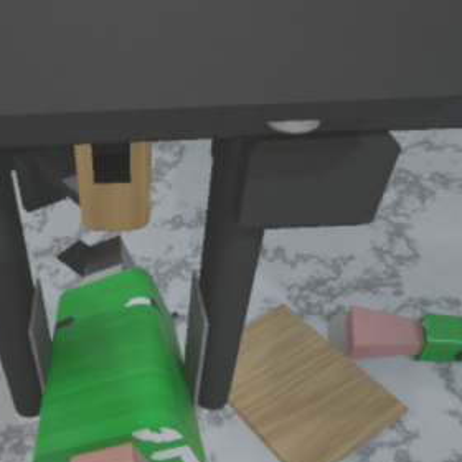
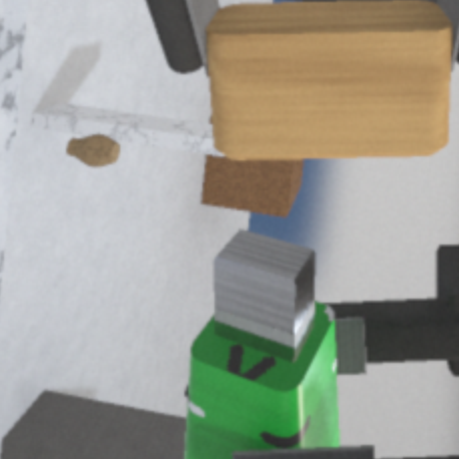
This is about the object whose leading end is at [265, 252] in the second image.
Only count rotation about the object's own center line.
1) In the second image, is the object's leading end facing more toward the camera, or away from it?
toward
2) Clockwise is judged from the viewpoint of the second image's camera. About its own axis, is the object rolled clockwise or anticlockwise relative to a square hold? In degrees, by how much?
21° clockwise
